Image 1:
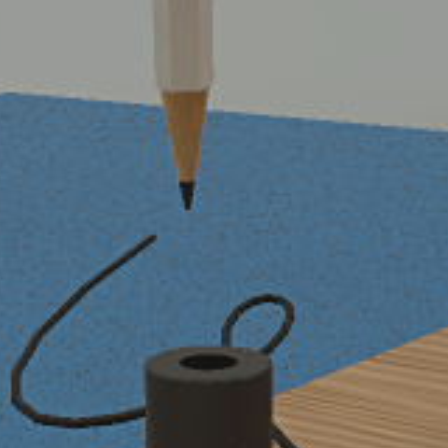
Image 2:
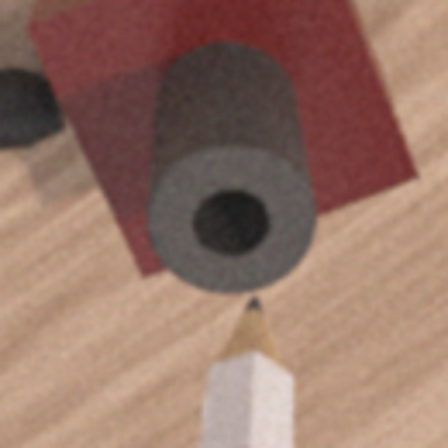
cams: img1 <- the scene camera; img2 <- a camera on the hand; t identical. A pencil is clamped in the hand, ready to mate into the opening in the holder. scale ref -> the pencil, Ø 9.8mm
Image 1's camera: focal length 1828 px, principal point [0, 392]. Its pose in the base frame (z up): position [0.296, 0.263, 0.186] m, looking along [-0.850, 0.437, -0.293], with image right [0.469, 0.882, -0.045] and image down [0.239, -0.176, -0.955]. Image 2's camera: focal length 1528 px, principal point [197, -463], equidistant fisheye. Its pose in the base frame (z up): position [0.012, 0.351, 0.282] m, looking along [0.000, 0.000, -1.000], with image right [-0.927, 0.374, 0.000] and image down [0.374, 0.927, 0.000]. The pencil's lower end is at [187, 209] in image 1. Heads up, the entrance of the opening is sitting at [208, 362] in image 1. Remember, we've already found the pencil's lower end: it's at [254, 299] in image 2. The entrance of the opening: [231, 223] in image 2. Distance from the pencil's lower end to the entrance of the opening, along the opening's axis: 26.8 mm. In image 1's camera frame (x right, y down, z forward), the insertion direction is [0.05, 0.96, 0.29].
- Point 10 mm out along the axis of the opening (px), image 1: [207, 306]
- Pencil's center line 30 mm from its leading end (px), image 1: [183, 33]
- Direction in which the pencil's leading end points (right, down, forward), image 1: [0.06, 0.93, 0.35]
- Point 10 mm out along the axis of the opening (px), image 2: [233, 256]
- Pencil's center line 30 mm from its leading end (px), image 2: [245, 434]
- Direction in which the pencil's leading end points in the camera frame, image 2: [0.06, 0.02, 1.00]
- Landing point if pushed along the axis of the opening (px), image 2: [247, 203]
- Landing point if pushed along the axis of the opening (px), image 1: [190, 360]
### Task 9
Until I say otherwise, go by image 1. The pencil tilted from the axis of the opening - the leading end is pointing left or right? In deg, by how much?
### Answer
Right, 1°
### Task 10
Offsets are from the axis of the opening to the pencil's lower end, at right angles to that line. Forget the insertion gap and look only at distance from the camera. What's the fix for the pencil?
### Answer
Move it toward the camera.
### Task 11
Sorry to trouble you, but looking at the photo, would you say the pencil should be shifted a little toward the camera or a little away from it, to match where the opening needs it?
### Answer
toward
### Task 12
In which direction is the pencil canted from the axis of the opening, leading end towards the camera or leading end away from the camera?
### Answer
Away
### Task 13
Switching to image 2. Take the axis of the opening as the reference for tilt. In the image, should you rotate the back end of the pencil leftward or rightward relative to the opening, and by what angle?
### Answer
Rightward, 4°
